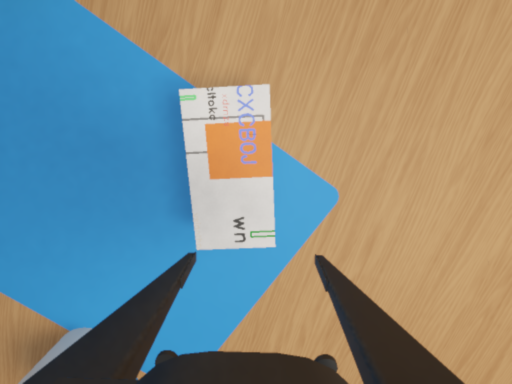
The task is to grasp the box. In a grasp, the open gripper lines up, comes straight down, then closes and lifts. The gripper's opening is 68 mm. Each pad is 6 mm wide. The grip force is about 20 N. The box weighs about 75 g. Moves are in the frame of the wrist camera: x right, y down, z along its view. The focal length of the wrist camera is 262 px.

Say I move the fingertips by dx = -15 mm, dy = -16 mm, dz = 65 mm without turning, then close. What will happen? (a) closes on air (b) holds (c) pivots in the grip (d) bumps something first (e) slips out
b

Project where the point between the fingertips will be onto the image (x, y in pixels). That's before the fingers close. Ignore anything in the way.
(237, 218)

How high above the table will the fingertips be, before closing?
20 mm
